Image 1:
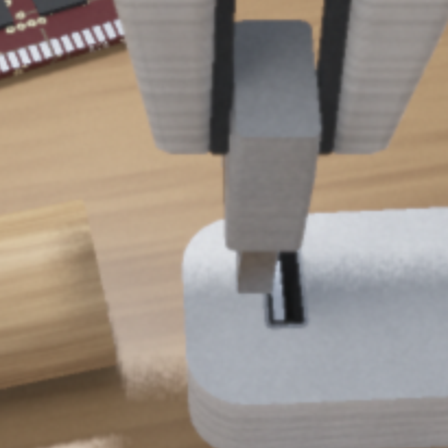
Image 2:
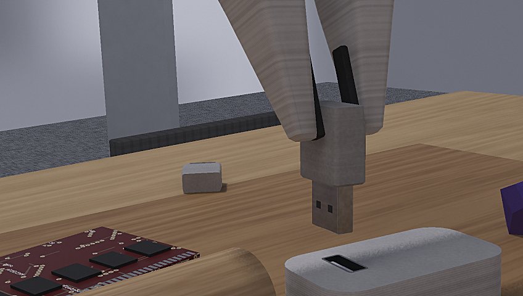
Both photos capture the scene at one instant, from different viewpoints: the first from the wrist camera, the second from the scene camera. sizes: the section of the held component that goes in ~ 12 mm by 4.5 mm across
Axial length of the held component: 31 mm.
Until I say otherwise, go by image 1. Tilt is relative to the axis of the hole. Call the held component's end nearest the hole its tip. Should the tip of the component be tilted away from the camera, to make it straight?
Yes
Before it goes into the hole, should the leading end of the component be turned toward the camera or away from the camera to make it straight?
away
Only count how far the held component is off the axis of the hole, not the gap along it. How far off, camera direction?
2.6 mm too close to the camera.
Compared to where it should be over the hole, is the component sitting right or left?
left
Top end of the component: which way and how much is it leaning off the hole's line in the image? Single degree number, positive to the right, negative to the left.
2°
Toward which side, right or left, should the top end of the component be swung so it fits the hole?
left
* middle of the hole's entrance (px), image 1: (283, 286)
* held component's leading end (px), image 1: (252, 255)
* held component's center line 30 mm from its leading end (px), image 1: (274, 81)
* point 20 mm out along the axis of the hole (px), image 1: (293, 196)
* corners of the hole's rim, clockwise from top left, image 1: (263, 250), (297, 249), (304, 324), (269, 325)
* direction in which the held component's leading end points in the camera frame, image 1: [0.00, 0.45, 0.89]
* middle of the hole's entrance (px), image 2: (344, 263)
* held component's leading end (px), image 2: (332, 228)
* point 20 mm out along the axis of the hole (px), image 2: (342, 186)
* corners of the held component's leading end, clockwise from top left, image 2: (311, 224), (326, 221), (353, 232), (337, 234)
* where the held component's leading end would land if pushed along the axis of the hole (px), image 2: (333, 269)
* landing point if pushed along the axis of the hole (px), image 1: (250, 300)
